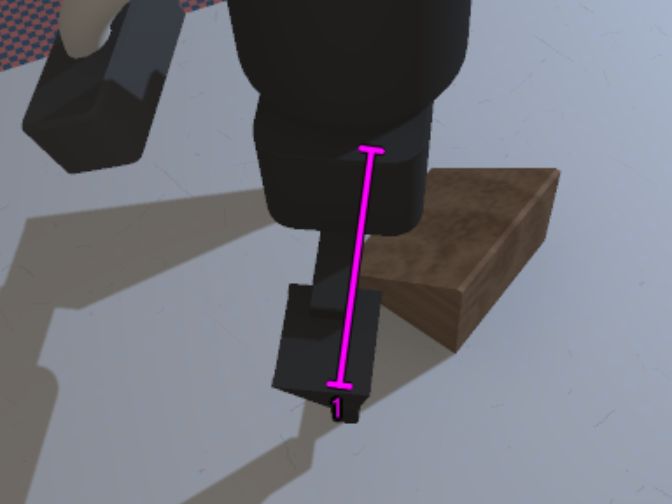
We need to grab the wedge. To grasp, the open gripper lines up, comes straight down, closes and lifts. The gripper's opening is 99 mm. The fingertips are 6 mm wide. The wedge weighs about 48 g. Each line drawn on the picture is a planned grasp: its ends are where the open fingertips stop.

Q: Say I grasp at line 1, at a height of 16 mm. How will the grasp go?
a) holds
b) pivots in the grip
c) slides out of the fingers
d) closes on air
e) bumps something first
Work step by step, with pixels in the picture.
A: Open fingertips: (339, 385) and (371, 149)
Way in: clear.
Between the pads: nothing. They close 3 mm short of it.
Answer: d
